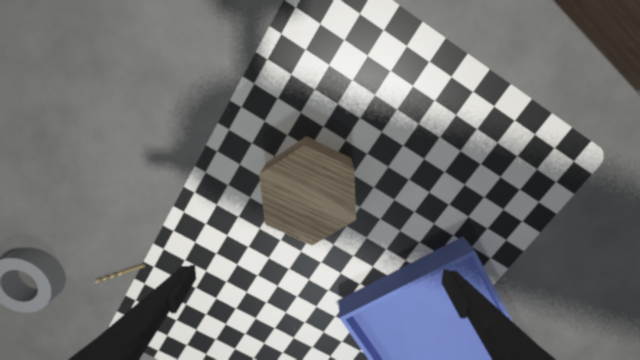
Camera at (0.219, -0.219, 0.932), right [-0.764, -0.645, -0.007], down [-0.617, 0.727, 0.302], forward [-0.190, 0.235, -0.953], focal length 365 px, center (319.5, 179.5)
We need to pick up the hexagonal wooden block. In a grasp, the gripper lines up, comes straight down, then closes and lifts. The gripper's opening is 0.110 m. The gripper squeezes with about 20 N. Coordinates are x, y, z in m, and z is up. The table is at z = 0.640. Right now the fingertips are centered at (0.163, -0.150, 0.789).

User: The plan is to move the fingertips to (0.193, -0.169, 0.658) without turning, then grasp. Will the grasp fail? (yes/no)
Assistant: yes

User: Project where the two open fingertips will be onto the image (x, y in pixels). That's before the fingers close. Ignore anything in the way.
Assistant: (234, 138) and (379, 141)

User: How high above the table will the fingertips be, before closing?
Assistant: 0.018 m

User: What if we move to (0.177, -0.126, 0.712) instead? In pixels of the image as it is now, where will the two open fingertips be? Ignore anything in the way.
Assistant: (197, 219) and (364, 222)

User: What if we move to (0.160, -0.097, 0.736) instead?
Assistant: (180, 284) and (357, 287)

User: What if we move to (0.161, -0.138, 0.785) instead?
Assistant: (187, 285) and (423, 289)

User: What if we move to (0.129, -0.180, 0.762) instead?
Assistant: (300, 240) and (514, 244)
